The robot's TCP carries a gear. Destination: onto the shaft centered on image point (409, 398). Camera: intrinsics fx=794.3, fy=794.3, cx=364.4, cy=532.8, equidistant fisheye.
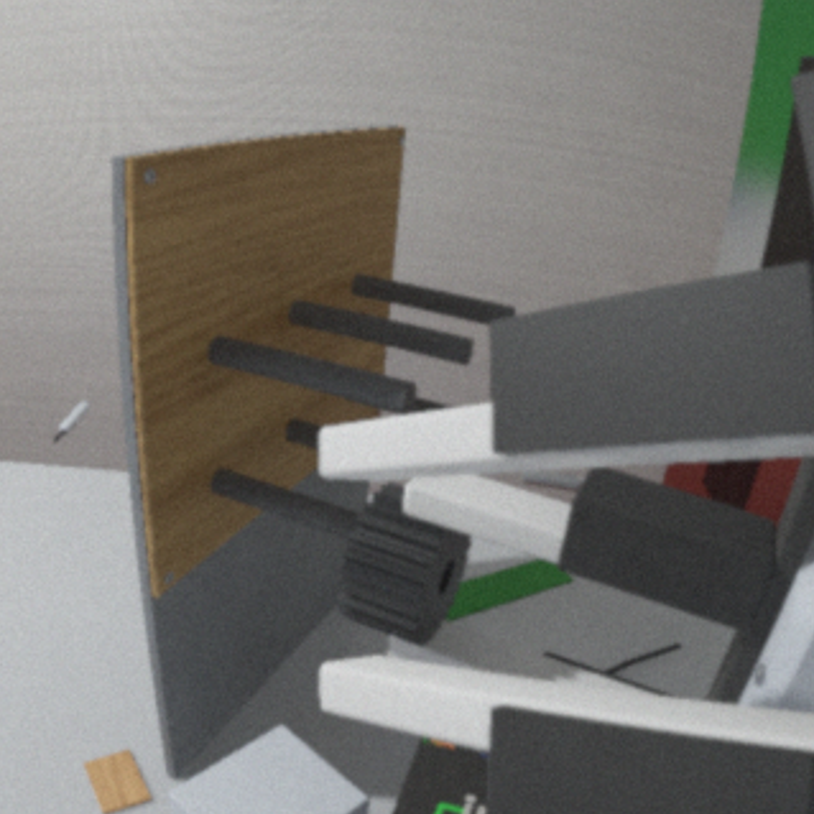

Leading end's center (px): (371, 551)
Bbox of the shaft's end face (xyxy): [402, 382, 416, 414]
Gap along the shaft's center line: 1.4 mm
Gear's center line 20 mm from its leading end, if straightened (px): (437, 574)
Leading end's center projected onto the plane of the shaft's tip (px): (366, 549)
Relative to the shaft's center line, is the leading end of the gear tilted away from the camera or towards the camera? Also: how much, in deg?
0°
